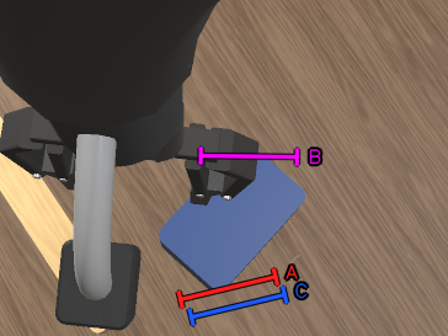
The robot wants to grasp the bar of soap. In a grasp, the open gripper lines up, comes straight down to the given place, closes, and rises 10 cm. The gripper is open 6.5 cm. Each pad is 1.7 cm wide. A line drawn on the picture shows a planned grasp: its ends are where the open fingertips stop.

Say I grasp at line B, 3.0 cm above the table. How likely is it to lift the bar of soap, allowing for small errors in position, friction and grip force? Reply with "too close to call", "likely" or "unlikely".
unlikely
